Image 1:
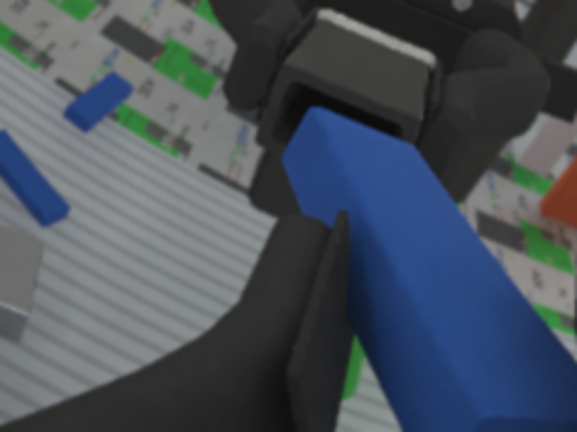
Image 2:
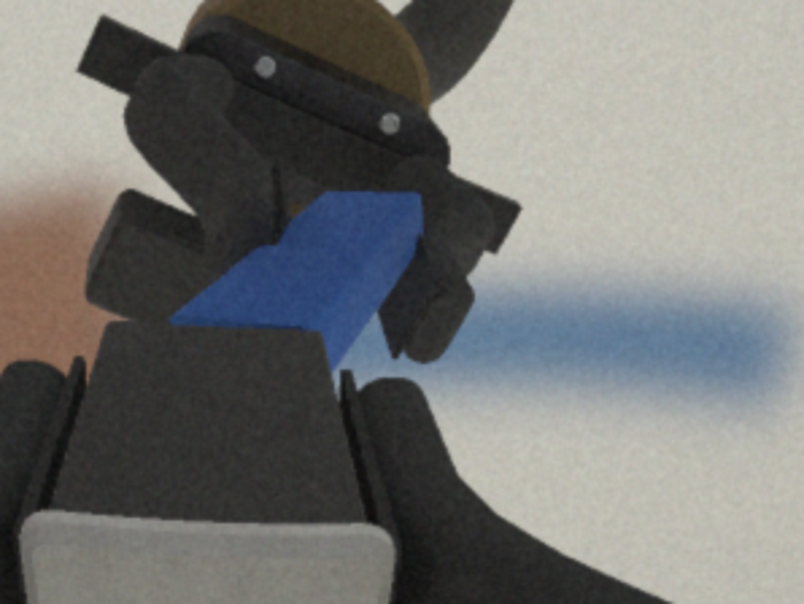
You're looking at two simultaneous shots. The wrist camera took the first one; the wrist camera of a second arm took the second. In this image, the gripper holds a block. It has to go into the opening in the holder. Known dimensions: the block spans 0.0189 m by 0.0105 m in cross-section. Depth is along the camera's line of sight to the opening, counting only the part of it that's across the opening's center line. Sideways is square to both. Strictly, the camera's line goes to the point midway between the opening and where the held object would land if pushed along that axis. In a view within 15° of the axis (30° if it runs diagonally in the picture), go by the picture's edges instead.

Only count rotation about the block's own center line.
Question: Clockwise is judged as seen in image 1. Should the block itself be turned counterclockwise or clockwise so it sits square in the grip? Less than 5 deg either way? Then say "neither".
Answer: Counterclockwise

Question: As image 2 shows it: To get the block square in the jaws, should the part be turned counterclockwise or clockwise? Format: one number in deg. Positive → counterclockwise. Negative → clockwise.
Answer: -32.7

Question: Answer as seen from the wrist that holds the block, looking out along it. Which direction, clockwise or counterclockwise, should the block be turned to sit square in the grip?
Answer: Counterclockwise
